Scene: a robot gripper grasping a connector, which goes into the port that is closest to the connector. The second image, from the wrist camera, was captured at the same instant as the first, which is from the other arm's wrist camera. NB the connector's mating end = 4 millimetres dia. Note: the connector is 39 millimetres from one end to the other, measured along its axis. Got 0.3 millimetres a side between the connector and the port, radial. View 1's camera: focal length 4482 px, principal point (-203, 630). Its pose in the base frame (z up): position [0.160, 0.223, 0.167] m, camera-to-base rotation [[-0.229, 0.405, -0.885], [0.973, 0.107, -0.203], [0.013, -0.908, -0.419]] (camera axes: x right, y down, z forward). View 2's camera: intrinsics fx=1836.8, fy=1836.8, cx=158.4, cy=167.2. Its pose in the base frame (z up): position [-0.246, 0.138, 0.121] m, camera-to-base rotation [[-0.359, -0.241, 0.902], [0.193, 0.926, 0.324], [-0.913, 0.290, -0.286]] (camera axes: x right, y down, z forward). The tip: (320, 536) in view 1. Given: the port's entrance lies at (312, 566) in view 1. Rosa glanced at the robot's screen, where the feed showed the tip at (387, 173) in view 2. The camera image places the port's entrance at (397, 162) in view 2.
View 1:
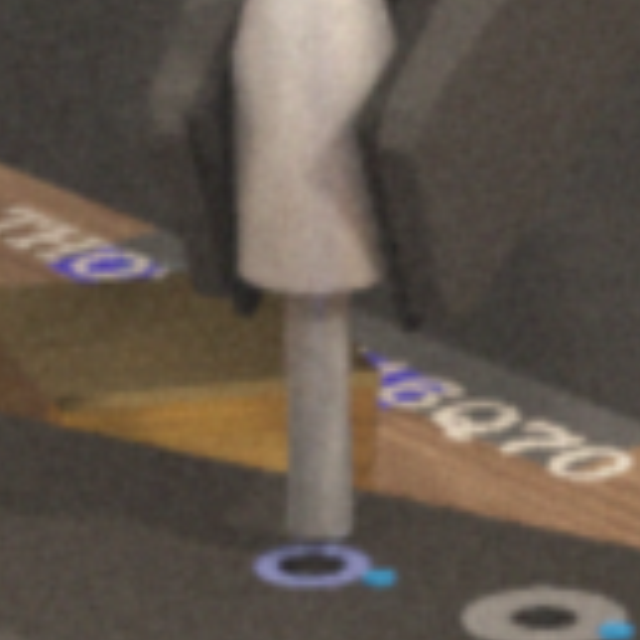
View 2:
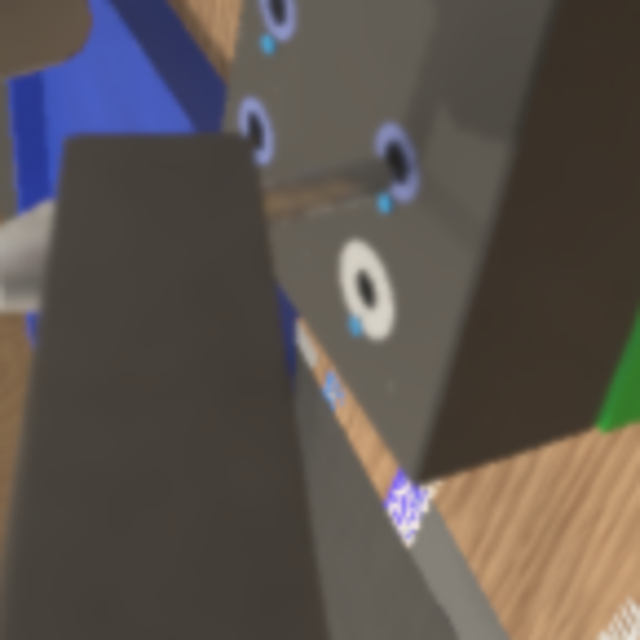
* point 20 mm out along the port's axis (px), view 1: (306, 262)
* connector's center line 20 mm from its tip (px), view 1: (316, 235)
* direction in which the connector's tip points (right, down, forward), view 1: [0.06, 0.92, 0.39]
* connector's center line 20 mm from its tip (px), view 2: (187, 223)
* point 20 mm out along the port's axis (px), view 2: (202, 212)
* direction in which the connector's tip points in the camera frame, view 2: [0.92, -0.22, 0.32]
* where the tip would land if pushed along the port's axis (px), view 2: (403, 169)
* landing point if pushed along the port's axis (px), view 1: (320, 560)
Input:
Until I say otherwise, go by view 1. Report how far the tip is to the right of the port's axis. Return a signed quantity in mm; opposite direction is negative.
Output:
0.5
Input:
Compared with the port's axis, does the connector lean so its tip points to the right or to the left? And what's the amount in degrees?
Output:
0.4 deg left
